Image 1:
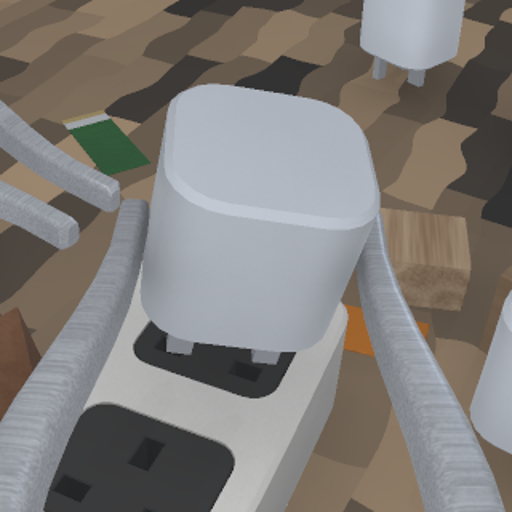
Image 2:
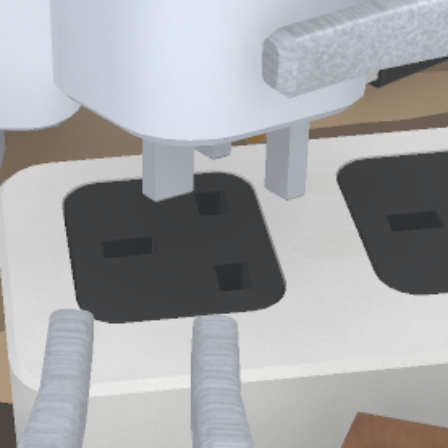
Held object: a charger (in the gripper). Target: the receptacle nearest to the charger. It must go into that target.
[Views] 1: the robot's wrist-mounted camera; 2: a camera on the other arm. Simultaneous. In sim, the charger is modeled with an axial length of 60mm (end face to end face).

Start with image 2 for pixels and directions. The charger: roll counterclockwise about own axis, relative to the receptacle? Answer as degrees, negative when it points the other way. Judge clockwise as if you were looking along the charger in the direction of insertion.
24.7

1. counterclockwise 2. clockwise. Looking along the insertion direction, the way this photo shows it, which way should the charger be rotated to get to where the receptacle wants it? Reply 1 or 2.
2

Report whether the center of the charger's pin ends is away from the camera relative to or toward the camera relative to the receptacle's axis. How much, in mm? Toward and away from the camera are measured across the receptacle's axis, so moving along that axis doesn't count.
away, 3.3 mm

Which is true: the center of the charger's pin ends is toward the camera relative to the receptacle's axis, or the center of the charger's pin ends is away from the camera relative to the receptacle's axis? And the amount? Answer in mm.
away, 3.3 mm

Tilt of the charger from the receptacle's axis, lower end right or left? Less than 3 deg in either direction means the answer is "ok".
ok

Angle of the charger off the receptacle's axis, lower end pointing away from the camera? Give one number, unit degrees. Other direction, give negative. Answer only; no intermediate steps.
-11.7

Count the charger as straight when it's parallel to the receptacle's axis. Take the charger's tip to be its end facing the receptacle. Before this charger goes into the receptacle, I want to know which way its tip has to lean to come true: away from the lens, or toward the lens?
Away from the lens

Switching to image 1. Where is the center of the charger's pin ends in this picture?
(221, 324)

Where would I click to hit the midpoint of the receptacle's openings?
(222, 335)

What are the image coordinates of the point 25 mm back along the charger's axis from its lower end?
(240, 258)

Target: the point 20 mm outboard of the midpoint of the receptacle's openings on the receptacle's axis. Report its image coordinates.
(223, 280)

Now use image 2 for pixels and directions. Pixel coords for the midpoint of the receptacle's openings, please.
(169, 242)

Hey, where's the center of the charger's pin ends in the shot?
(203, 184)

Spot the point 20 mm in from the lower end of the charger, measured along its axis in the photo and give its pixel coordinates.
(205, 75)

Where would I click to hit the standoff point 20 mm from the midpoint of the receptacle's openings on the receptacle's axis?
(170, 149)

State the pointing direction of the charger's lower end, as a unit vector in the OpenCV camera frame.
[0.04, 0.84, 0.53]

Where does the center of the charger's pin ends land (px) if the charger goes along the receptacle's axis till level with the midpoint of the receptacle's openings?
(201, 231)

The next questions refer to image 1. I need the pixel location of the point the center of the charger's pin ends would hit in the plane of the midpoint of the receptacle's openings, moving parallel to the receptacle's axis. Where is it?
(220, 352)
